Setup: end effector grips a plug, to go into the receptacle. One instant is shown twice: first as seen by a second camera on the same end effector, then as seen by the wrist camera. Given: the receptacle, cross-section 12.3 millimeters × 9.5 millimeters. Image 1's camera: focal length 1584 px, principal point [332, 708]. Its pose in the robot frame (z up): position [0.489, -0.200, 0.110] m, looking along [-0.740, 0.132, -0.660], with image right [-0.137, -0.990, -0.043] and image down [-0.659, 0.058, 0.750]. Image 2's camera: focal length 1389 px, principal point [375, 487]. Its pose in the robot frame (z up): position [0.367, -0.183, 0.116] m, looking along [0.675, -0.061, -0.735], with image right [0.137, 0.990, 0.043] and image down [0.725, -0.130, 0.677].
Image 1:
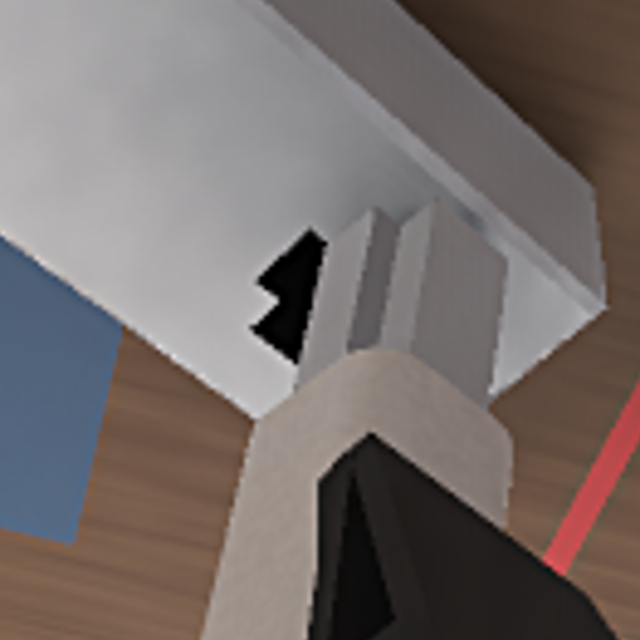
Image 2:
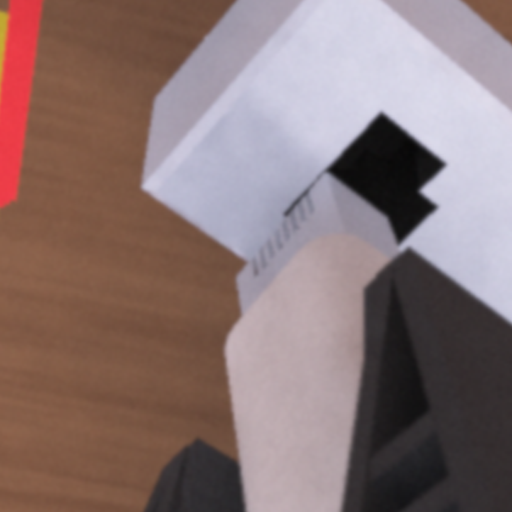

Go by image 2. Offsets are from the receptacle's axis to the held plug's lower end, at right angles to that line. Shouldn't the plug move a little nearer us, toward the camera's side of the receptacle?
Yes
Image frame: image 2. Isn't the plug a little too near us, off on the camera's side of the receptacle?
No
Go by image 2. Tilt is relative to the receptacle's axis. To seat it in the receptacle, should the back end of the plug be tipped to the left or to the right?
left
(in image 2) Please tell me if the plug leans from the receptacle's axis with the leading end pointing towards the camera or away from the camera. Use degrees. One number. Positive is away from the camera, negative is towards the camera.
7.6
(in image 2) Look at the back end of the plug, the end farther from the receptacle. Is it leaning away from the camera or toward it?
Toward it
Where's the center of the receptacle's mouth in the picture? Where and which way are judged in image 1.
[345, 306]
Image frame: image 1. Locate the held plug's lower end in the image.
[412, 274]
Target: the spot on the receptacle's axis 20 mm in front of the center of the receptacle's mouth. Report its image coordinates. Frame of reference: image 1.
[332, 498]
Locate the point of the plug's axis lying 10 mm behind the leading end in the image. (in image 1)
[392, 381]
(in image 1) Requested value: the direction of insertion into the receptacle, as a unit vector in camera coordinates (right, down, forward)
[0.04, -0.75, 0.66]
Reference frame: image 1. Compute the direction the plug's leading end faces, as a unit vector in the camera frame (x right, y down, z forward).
[0.15, -0.82, 0.55]
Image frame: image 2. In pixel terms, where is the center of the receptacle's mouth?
[364, 189]
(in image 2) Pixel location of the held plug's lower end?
[310, 246]
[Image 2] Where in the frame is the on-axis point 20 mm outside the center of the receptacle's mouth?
[374, 335]
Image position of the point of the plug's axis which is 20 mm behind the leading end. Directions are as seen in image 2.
[343, 366]
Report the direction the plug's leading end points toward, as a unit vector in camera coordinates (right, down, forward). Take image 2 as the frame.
[-0.15, -0.56, 0.81]
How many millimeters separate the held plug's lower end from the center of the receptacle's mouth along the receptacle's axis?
2.0 mm
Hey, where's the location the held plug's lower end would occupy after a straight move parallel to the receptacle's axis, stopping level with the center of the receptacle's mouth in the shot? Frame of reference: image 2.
[310, 232]
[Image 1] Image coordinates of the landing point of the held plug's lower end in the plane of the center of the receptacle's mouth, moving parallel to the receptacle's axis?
[412, 256]
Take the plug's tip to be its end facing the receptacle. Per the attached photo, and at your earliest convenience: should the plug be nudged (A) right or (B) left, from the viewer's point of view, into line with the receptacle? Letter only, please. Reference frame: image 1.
B
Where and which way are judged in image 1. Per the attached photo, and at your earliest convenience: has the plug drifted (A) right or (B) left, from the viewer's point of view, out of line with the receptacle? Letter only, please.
A
